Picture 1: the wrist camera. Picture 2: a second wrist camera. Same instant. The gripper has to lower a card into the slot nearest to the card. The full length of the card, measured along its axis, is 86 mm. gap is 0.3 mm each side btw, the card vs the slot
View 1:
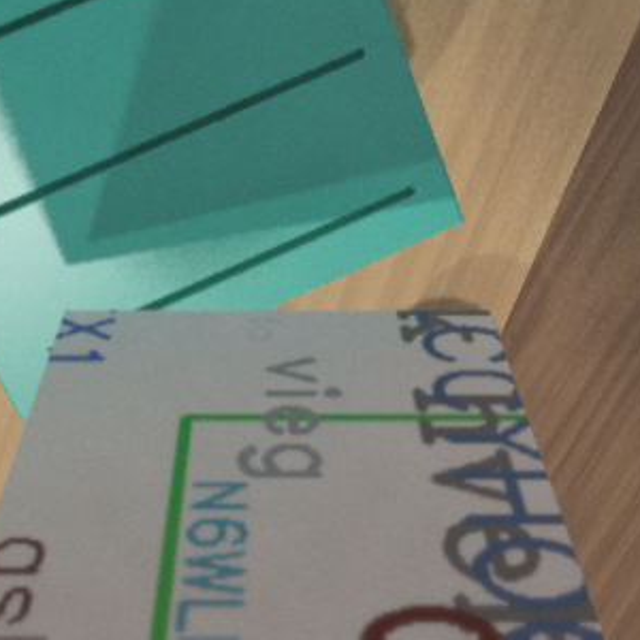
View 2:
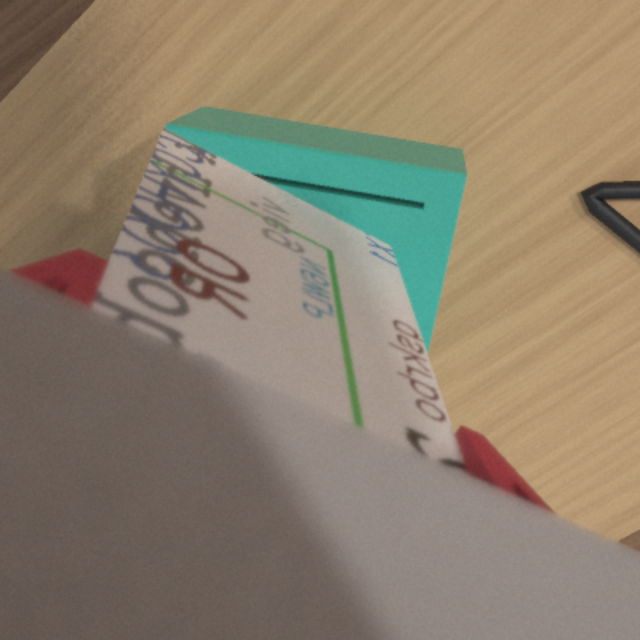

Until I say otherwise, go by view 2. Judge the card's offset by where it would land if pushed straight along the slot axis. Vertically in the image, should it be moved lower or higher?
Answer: Lower
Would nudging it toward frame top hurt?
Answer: Yes
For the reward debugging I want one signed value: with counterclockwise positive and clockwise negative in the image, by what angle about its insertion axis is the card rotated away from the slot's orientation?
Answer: -21°
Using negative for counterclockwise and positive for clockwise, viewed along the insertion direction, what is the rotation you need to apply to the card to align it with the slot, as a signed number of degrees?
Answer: -21°
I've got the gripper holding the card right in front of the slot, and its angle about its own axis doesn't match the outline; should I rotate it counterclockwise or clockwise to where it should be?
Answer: Rotate it 21° counterclockwise.
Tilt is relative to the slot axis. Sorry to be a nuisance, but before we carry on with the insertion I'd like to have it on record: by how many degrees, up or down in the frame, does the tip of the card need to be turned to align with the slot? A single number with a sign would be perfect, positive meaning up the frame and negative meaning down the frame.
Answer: -6°
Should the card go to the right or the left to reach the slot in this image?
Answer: The right
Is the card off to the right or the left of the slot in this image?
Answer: The left
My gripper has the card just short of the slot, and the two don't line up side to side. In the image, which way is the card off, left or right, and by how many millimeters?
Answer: Left, 3.0 mm
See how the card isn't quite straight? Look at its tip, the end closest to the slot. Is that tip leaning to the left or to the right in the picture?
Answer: Left
